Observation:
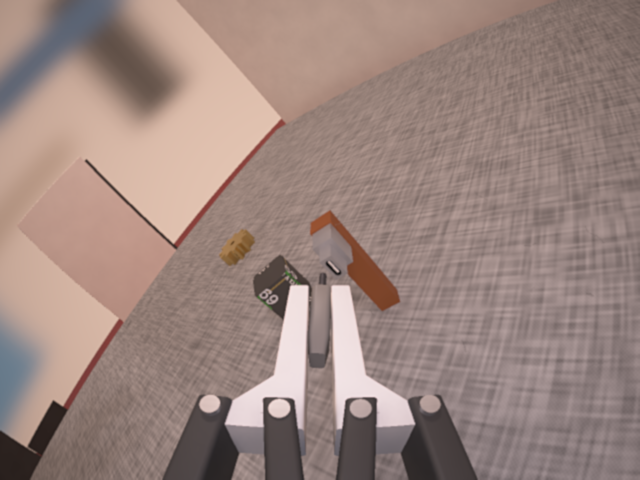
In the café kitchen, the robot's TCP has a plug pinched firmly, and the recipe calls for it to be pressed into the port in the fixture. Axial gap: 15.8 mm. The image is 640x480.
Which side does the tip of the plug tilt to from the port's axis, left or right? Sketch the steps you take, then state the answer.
Tip at (323, 281)
30 mm back along its center line: (317, 352)
If it were straight, that would be at (324, 351)
The difference has a component of 6.5 px left
At about 3.6 px/mm, that's 6.5 / 3.6 = 1.8 mm
Its back end leans asin(1.8 / 30) = 3° that way, so its tip points right
Answer: Right
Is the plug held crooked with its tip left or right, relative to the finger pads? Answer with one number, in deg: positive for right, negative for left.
3
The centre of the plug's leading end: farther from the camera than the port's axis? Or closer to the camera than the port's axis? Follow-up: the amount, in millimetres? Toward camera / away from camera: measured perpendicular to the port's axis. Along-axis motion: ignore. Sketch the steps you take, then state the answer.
Tip at (323, 281), port at (333, 268)
Gap along the axis ≈ 15.8 mm
Pushed straight in, it lands at (322, 253)
Its miss has a component of 14.8 px closer to the camera
Scale that way ≈ 2.07 px/mm
Offset = 14.8 / 2.07 = 7.1 mm
Answer: Closer, 7.1 mm
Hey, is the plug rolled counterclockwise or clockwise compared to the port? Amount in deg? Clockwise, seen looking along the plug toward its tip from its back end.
Clockwise, 37 degrees
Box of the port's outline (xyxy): [325, 260, 341, 275]
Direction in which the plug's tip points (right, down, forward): [0.05, -0.57, 0.82]
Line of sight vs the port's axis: 39 degrees
